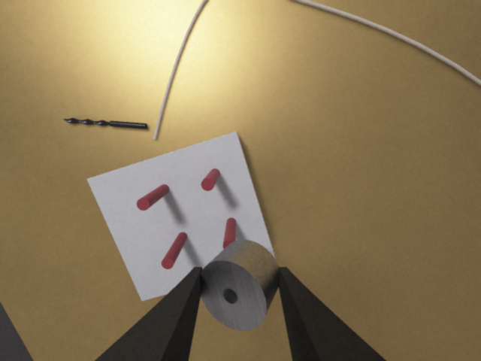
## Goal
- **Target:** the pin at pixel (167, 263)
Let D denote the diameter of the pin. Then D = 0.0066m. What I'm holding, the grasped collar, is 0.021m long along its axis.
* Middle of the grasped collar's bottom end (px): (249, 269)
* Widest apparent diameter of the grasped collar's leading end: 66 px
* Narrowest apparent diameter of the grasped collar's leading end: 51 px
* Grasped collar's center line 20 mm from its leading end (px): (231, 294)
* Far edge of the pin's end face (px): (166, 269)
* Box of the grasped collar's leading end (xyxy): [221, 239, 280, 298]
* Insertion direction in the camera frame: [0.00, -0.20, 0.98]
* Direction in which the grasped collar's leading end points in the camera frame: [0.43, -0.19, 0.89]
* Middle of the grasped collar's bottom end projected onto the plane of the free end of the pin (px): (249, 260)
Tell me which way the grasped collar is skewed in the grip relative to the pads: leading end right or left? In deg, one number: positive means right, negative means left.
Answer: 25
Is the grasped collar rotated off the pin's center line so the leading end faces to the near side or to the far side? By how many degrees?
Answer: Near side, 7°
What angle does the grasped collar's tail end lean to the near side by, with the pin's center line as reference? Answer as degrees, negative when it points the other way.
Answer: -7
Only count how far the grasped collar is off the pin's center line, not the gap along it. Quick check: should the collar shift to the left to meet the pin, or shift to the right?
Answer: It should shift to the left.
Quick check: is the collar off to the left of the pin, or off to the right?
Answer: It's off to the right.
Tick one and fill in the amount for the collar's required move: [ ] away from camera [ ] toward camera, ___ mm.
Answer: Away from camera, 12.7 mm
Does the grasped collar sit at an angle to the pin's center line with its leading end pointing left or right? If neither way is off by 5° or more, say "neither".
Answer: Right
